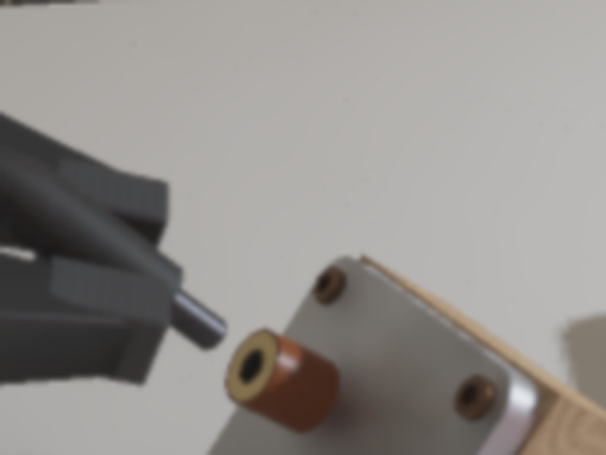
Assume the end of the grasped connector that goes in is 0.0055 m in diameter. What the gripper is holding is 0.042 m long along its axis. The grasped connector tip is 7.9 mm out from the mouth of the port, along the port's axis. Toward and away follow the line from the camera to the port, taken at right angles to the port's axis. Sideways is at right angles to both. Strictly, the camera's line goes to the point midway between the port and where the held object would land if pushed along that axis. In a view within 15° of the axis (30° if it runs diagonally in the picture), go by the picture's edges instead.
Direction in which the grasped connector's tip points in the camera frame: [0.76, 0.49, 0.42]
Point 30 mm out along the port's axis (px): (87,285)

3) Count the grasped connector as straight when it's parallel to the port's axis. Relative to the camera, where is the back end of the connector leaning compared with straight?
Away from the camera
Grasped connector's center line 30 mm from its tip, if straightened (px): (47,253)

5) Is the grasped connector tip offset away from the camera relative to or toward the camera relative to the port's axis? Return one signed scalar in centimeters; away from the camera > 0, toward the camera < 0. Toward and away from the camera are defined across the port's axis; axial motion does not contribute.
-0.08
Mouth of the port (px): (251,366)
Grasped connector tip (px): (218,338)

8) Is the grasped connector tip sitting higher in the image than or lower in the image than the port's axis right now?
Higher

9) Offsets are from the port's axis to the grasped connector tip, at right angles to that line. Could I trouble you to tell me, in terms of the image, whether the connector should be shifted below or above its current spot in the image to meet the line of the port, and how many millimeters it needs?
Below, 1.4 mm

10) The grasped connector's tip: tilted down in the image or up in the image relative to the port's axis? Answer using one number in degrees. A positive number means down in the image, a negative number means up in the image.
8.8

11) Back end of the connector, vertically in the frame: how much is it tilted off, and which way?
8.8°, up
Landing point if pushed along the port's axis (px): (258,359)
